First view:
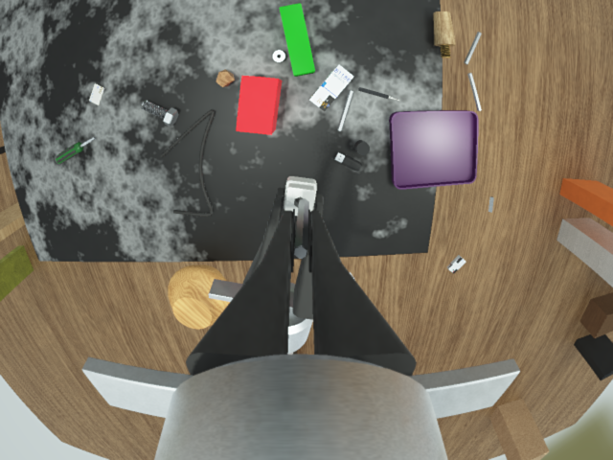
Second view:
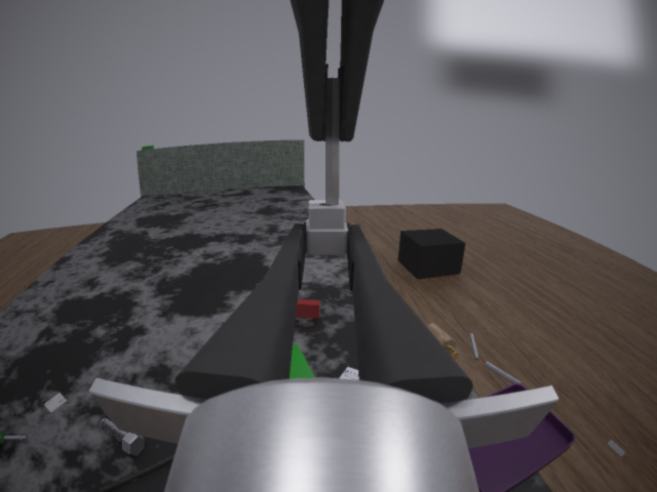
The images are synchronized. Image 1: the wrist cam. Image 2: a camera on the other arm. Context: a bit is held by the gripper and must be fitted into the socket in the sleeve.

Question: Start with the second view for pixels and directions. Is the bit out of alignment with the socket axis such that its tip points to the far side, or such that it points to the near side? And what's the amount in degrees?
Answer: far side, 2 degrees
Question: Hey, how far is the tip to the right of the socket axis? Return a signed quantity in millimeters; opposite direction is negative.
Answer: 3
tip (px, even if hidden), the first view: (303, 203)
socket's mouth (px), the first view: (299, 202)
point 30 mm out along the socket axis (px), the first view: (298, 220)
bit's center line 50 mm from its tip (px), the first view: (301, 238)
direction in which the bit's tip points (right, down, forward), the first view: [0.02, -0.45, 0.89]
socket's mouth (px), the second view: (326, 204)
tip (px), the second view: (332, 203)
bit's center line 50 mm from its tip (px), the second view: (332, 105)
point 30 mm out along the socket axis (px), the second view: (327, 146)
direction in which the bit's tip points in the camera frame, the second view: [0.00, 0.93, 0.38]
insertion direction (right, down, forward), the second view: [-0.01, 0.94, 0.34]
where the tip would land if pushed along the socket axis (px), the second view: (332, 204)
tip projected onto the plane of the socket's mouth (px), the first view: (303, 203)
